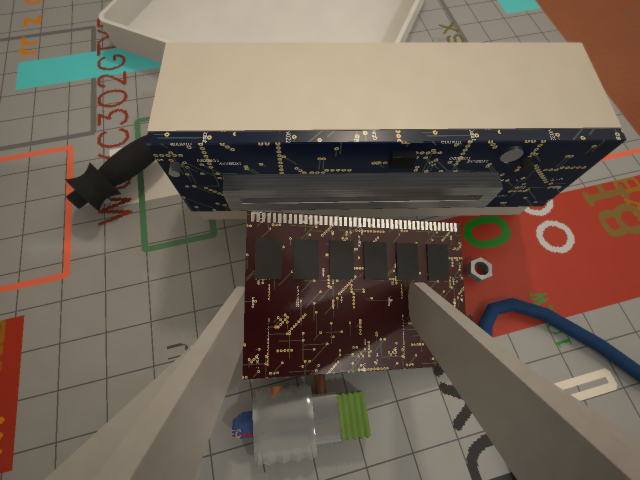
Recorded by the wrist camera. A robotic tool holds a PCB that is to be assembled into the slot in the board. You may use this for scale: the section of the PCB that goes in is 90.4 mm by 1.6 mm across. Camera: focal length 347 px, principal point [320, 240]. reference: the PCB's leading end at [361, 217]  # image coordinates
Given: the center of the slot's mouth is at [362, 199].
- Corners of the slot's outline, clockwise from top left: [240, 198], [481, 195], [477, 200], [242, 203]
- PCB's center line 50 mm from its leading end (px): [364, 346]
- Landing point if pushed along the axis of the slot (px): [361, 209]
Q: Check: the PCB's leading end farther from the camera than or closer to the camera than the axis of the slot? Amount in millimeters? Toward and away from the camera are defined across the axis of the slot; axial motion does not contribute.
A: Farther, 7.6 mm
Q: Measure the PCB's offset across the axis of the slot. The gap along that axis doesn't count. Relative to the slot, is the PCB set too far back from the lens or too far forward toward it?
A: Too far back from the lens, 7.6 mm.
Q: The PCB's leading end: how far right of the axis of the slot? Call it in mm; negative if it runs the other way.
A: -0.7
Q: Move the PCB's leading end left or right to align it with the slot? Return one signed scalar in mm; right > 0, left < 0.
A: 0.7
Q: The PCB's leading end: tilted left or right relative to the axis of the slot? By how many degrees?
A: Right, 4 degrees
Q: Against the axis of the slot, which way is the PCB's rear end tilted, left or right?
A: Left
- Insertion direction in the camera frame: [-0.03, -0.92, 0.40]
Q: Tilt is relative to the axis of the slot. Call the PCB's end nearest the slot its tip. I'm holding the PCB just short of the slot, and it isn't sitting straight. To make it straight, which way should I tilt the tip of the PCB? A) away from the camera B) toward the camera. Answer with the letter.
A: A
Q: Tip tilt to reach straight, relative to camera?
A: 14° away from the camera.
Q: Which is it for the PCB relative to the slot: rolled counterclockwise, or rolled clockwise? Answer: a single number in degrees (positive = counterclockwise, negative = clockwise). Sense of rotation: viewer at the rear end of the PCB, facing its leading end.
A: -13
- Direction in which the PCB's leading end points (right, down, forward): [0.00, -0.99, 0.15]
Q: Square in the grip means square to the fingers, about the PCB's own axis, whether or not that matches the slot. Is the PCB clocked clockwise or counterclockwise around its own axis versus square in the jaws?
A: Clockwise
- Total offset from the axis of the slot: 7.7 mm
